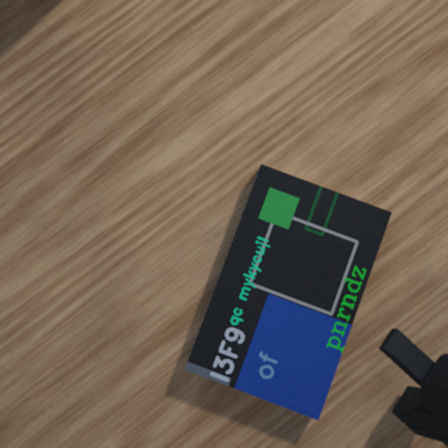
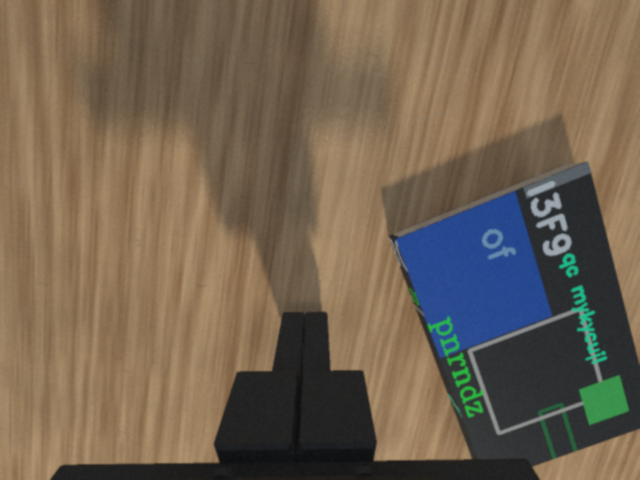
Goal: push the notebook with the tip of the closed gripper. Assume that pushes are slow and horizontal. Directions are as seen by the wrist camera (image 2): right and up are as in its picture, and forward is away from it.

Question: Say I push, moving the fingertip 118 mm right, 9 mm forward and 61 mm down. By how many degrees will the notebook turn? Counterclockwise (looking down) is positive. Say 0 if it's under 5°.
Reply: 26

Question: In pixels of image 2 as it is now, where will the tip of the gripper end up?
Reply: (531, 438)

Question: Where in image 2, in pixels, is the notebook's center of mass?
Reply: (522, 330)
